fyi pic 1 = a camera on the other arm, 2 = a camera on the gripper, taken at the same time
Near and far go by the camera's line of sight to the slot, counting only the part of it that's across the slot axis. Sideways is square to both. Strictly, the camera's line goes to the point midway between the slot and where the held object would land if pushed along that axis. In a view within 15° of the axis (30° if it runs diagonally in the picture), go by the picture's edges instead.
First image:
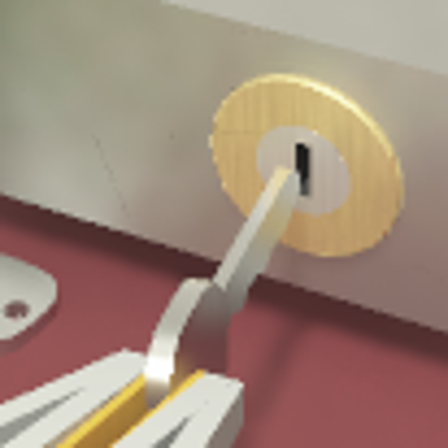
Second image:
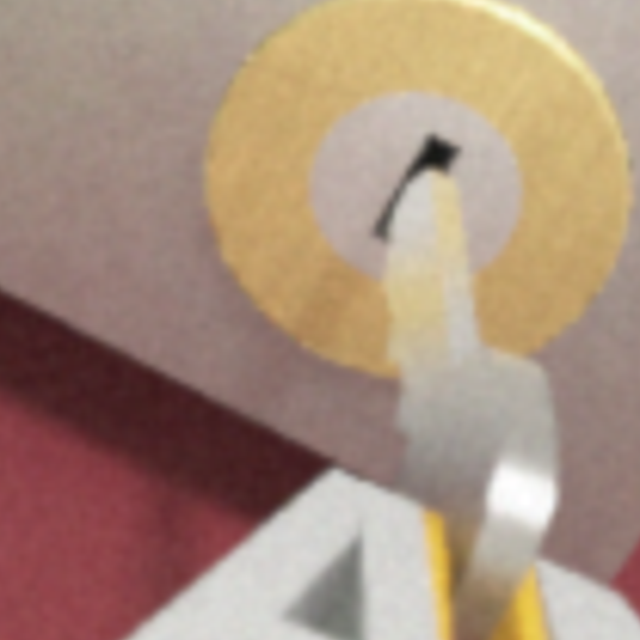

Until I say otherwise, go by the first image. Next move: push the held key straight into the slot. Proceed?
No. Swing the held key's back end 7° left and 5° to the far side, pivoting on its tip. Turn it 4° clockwise, as seen from its back end. Then guide it straight in.
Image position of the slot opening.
(303, 170)
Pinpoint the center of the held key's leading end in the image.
(293, 180)
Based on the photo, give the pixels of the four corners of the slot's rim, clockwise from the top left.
(295, 142), (311, 146), (311, 198), (294, 193)
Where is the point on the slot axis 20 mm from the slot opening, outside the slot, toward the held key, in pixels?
(233, 254)
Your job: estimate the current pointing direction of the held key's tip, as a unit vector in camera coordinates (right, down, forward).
[0.29, -0.51, 0.81]
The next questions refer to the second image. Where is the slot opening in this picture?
(415, 191)
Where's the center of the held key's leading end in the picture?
(413, 205)
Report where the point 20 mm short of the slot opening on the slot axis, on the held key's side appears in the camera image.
(387, 319)
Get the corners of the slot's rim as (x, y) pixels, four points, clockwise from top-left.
(430, 131), (462, 148), (401, 250), (369, 233)
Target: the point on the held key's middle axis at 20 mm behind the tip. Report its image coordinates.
(429, 356)
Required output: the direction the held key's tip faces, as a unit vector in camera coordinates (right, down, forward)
[-0.03, -0.39, 0.92]
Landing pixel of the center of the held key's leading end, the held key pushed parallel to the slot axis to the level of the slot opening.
(417, 188)
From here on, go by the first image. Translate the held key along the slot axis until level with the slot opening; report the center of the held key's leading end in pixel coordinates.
(303, 168)
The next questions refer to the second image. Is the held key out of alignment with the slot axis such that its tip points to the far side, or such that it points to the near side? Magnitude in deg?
2° to the near side
